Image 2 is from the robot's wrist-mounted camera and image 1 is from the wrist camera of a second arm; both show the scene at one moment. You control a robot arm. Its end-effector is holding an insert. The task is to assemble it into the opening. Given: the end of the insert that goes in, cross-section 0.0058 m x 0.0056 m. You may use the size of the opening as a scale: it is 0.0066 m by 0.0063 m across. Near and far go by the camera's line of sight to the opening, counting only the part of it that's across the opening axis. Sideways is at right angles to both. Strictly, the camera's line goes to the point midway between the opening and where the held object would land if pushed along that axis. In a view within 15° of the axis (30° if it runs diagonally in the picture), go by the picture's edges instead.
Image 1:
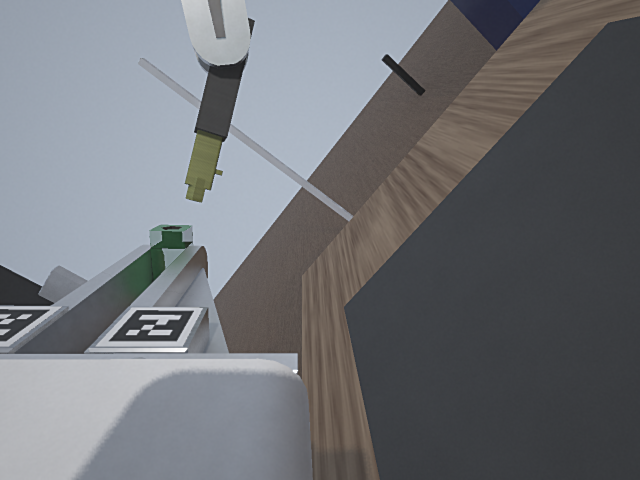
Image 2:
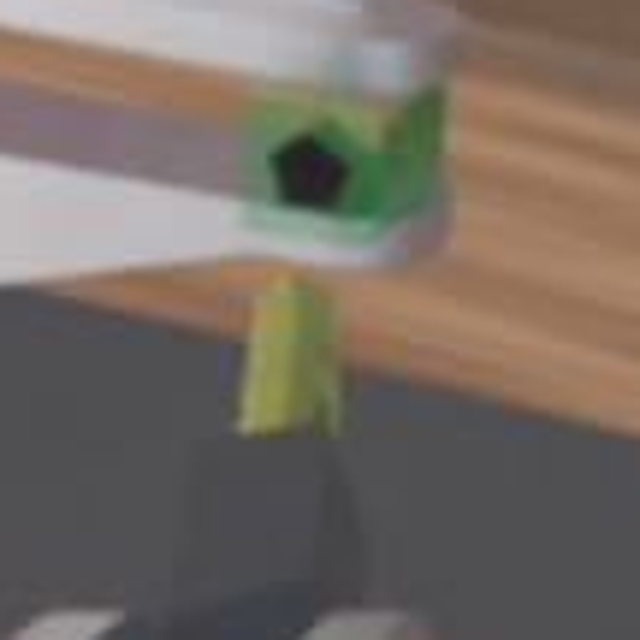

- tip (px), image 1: [194, 200]
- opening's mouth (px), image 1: [171, 227]
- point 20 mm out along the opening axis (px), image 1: [168, 168]
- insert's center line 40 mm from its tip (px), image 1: [221, 89]
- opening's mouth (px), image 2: [310, 174]
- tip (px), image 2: [302, 303]
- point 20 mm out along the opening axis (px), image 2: [230, 254]
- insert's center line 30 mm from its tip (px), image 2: [276, 545]
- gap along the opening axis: 9.2 mm
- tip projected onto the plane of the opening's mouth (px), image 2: [335, 264]
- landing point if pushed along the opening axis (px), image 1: [195, 227]
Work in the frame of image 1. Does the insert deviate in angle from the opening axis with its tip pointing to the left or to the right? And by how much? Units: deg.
left, 15°
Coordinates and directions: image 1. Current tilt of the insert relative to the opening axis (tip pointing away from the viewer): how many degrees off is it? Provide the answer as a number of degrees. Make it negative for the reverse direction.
-9
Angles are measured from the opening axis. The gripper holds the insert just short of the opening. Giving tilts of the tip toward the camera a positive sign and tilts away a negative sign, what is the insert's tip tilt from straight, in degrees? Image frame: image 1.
+9°
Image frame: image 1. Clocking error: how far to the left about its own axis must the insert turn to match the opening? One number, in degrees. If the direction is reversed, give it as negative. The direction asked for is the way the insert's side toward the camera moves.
17
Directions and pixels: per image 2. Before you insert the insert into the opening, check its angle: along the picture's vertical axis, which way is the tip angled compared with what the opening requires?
Up
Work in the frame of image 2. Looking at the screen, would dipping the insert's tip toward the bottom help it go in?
Yes
